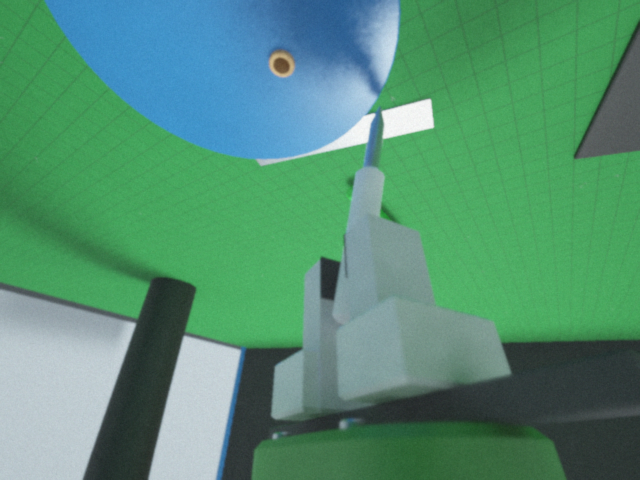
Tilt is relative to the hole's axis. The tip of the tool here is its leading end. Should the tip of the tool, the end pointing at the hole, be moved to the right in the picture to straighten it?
No
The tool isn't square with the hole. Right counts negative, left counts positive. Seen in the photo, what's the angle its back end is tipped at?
5.0°
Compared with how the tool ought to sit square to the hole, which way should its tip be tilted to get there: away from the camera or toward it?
Away from the camera
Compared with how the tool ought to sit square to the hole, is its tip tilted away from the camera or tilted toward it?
Toward it
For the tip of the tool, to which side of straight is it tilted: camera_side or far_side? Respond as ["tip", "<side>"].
["tip", "camera_side"]
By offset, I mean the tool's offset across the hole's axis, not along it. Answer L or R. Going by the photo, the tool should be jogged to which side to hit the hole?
L
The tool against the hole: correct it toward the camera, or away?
toward the camera
